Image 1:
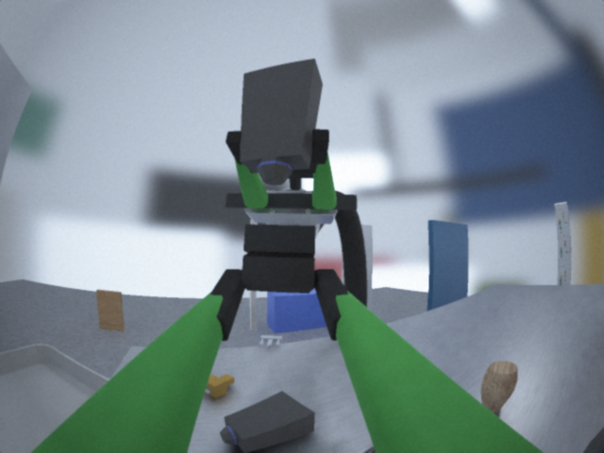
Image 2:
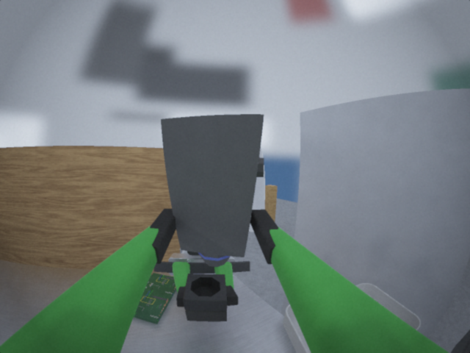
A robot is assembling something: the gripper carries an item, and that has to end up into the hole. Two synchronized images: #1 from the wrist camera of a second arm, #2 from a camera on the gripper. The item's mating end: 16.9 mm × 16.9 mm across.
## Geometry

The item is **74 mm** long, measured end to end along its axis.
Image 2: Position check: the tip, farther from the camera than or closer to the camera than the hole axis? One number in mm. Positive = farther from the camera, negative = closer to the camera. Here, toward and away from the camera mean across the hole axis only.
-8.7

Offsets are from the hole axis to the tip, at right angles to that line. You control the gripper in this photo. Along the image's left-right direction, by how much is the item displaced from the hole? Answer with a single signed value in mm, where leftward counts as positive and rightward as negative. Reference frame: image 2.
-6.8 mm

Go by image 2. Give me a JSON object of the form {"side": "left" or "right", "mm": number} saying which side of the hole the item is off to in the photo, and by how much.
{"side": "right", "mm": 6.8}

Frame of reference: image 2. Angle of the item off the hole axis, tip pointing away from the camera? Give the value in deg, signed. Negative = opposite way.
-3.8

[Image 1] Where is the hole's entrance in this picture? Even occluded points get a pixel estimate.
[283, 232]

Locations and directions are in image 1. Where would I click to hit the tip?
[273, 181]

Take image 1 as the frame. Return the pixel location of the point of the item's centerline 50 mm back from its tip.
[280, 104]

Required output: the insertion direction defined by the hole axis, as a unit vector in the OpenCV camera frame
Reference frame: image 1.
[-0.03, 0.97, -0.24]

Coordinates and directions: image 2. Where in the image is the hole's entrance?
[205, 286]

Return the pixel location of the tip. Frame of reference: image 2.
[215, 261]

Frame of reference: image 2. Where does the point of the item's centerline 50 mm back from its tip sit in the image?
[214, 170]

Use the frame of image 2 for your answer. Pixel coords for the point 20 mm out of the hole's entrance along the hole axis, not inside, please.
[203, 263]

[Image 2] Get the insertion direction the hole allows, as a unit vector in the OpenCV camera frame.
[-0.03, 0.99, 0.17]

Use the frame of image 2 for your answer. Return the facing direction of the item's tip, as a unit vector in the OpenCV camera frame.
[-0.01, 0.99, 0.10]

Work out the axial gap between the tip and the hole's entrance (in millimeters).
27.8 mm

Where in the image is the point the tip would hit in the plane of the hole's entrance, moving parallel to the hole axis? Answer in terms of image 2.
[216, 295]

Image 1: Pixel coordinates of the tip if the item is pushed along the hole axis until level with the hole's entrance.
[270, 235]
